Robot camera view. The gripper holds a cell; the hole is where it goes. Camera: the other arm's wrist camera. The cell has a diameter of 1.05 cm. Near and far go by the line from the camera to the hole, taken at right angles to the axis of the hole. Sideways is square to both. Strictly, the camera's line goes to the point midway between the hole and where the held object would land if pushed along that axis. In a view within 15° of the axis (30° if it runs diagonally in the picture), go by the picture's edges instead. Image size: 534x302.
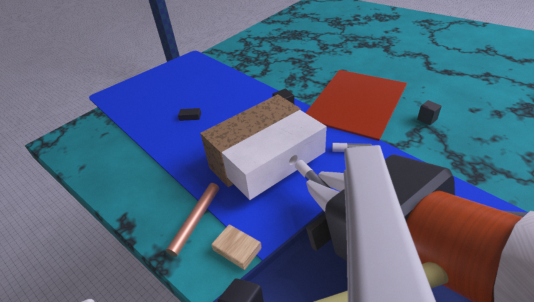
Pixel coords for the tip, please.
(298, 163)

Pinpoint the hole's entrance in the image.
(293, 160)

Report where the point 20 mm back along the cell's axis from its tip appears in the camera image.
(311, 176)

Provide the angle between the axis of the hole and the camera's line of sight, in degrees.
56°

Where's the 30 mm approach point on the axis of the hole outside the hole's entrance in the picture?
(313, 175)

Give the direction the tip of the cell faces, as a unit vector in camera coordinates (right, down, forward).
[-0.55, -0.58, 0.61]

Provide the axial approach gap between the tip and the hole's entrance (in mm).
8.3 mm

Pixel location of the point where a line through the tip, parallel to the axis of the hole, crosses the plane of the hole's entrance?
(293, 159)
